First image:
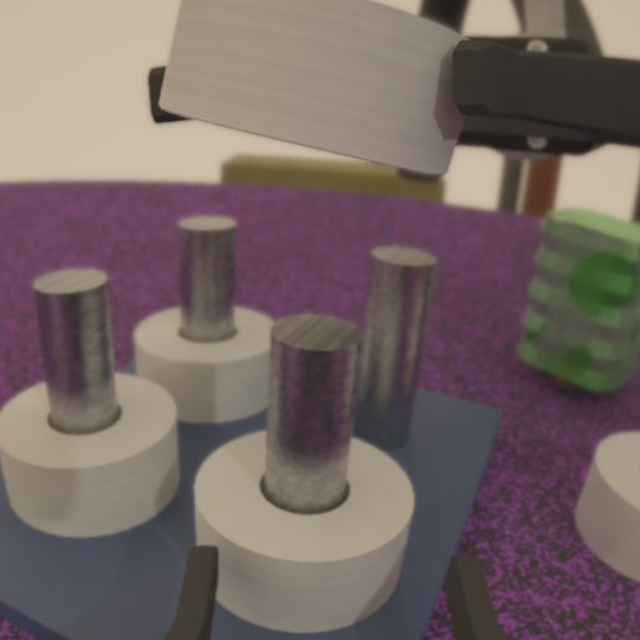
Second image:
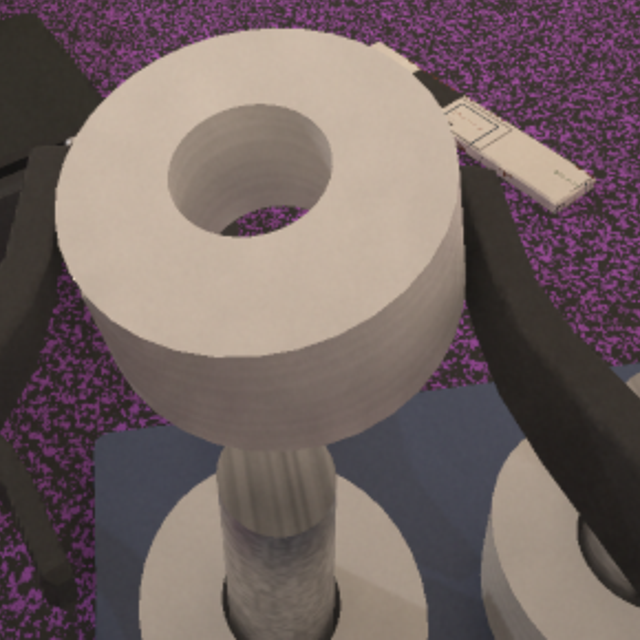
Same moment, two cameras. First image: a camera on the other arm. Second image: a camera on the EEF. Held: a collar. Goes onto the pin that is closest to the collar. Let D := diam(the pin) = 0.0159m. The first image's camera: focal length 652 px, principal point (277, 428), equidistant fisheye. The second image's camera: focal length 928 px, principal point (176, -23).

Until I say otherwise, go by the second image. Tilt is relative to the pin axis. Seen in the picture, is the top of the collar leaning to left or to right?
left
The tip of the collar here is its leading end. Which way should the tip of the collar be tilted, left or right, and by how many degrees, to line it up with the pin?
Left, 8.0 degrees
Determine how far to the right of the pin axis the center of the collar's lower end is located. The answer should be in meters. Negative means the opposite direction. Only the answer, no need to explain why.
0.0010
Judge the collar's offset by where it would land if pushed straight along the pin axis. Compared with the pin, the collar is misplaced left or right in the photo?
Right
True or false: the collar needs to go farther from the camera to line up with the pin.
False
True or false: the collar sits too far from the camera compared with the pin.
True
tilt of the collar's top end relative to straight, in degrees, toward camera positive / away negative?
+7.0°
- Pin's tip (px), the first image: (316, 331)
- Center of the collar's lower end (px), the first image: (304, 134)
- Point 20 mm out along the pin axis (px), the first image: (324, 216)
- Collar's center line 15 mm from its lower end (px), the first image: (328, 37)
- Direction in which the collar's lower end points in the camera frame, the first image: [-0.22, 0.84, 0.49]
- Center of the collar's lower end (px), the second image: (276, 267)
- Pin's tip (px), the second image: (276, 475)
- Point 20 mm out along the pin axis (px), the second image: (272, 382)
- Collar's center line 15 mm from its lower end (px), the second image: (254, 188)
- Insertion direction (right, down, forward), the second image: [0.08, 0.85, 0.53]
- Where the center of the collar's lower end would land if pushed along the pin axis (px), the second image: (281, 433)
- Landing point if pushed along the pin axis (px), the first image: (293, 340)
